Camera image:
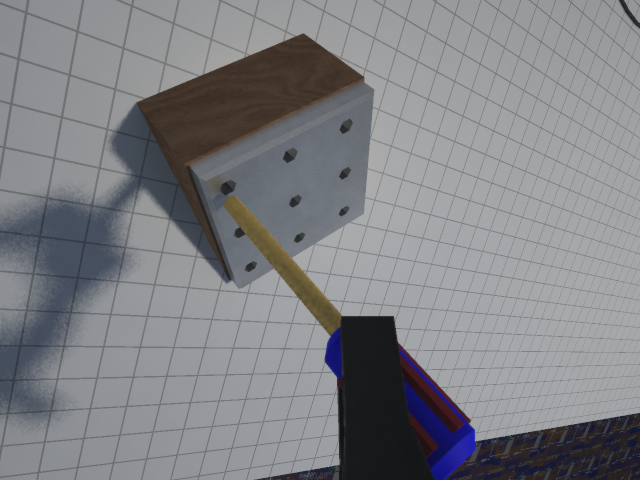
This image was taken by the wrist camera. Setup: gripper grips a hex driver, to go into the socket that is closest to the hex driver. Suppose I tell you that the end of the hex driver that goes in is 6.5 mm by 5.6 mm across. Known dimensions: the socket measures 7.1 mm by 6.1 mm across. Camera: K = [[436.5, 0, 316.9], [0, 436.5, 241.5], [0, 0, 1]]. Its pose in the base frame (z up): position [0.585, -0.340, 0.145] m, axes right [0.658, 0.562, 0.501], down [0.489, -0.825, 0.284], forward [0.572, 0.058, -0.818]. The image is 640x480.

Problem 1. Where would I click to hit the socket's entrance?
[228, 187]
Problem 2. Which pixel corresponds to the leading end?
[230, 201]
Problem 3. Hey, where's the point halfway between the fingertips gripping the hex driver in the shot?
[362, 346]
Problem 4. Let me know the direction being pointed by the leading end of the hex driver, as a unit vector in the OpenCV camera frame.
[-0.59, -0.61, 0.53]
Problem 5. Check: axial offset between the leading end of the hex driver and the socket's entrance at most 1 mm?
No
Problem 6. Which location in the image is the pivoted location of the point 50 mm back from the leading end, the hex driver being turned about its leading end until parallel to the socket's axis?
[309, 298]
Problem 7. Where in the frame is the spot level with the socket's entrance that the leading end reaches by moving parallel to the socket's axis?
[225, 195]
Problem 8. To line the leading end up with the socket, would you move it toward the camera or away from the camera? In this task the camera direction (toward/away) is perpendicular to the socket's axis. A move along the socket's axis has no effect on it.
Toward
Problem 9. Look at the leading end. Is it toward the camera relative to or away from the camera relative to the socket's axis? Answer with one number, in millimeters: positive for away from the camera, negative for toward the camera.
2.5
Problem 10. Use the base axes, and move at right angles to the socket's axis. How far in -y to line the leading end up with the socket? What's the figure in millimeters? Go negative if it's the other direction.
-2.9
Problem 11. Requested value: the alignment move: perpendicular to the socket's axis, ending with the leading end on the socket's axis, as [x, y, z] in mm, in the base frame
[-1.5, 2.9, 1.5]
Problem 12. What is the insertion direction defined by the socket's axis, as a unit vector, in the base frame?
[-0.42, 0.23, -0.88]
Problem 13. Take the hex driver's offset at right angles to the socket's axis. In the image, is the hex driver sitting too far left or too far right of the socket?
Left
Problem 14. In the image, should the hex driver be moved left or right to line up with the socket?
Right
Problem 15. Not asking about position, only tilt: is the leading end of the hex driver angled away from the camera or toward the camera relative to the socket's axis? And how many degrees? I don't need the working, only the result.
Away, 3 degrees
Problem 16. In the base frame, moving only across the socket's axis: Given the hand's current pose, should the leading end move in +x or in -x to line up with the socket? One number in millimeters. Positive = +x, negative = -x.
-1.5
